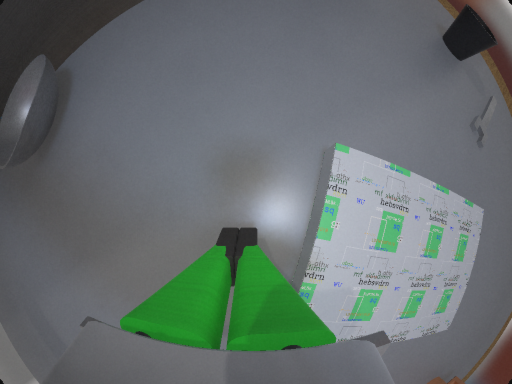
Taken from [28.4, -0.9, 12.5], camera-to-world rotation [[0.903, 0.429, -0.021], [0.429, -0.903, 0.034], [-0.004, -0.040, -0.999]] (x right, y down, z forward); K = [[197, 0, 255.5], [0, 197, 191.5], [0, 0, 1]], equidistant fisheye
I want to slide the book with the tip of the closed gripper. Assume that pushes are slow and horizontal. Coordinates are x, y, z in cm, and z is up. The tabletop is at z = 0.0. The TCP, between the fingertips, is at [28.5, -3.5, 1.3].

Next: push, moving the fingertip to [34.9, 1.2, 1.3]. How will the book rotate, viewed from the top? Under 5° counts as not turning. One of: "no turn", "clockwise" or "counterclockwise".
clockwise

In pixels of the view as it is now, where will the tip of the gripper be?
[364, 212]

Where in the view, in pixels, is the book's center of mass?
[414, 266]

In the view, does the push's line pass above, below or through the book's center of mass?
Above it

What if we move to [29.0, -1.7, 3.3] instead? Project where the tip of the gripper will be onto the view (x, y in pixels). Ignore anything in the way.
[263, 219]

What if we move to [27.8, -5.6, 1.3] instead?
[215, 265]

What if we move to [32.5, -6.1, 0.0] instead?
[278, 293]
